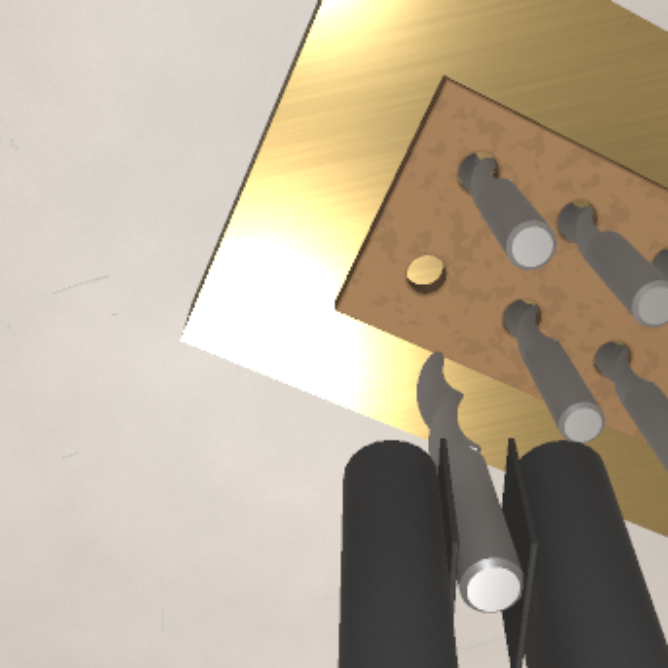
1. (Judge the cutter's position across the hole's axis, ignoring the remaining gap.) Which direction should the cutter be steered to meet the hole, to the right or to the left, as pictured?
It should be steered to the right.
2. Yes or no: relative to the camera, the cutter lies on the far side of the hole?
Yes
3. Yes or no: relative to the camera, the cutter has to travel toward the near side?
Yes
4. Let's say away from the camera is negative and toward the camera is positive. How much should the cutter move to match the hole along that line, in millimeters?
+5.4 mm
